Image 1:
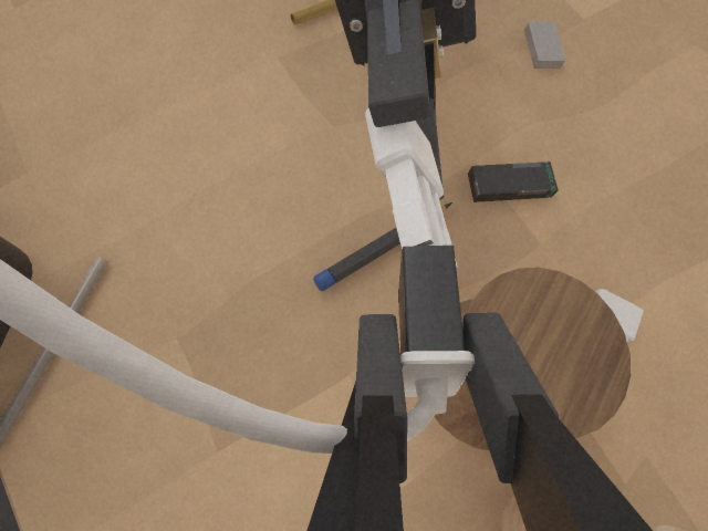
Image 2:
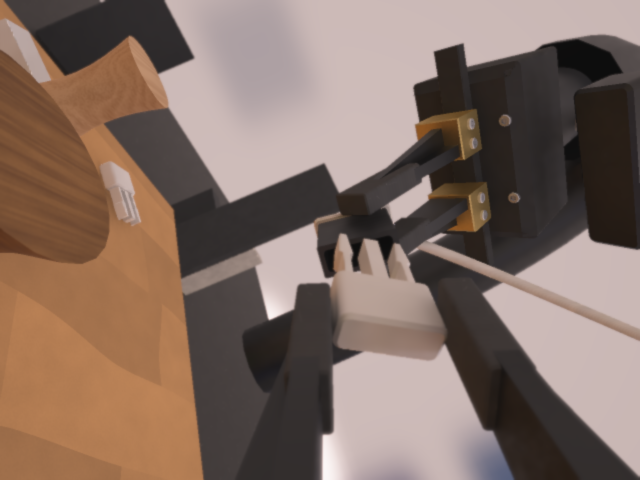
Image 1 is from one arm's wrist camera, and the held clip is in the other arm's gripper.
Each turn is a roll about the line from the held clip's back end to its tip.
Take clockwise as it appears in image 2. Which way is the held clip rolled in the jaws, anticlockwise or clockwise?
clockwise
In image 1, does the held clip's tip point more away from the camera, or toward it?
toward
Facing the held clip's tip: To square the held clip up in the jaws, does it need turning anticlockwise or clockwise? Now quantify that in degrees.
15° clockwise
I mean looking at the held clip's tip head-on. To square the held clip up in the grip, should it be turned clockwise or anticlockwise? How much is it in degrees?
15° clockwise
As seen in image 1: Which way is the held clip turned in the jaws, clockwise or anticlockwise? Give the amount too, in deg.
15° anticlockwise
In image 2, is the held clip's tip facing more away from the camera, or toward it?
away
